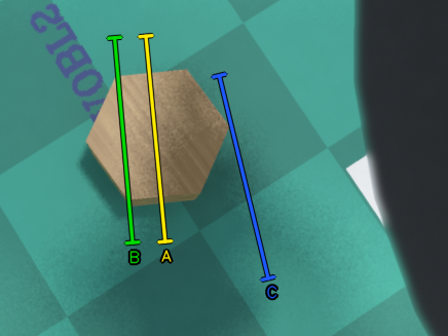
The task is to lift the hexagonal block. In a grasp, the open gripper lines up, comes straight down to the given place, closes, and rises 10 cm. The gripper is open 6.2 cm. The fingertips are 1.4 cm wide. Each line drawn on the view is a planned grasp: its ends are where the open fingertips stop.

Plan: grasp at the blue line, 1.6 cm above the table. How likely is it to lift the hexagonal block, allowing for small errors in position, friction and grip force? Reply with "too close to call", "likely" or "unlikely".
unlikely
